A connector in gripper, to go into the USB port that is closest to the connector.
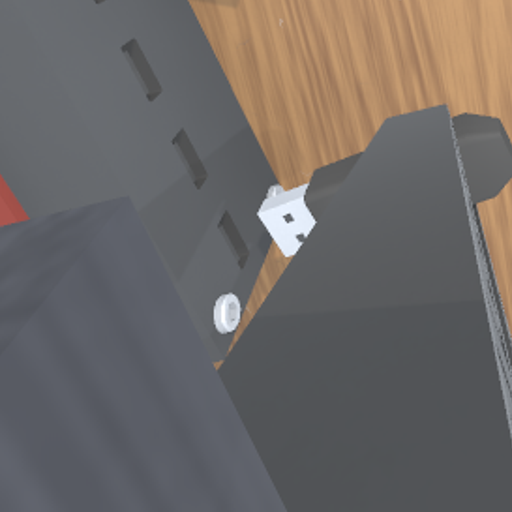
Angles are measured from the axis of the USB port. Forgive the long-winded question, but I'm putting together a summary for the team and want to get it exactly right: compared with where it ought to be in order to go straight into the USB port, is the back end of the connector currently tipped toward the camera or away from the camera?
Toward
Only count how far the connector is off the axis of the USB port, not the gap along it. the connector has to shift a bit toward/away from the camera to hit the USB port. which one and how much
away, 5.4 mm
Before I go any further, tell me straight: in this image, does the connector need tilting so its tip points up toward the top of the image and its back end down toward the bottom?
Yes
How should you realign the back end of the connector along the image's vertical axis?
Tilt it down
